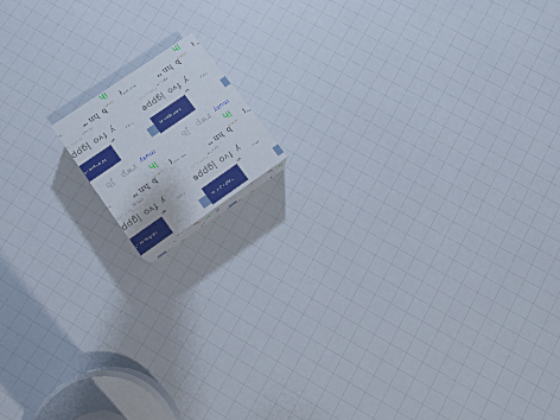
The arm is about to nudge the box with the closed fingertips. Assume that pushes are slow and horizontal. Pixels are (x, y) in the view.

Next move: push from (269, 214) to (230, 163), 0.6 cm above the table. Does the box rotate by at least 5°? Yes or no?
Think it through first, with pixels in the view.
In the view, it goes mostly up.
The center of mass is at (171, 148).
The push's line passes right of the center of mass.
Pushing up, right of the center of mass, turns it counterclockwise.
Answer: Yes
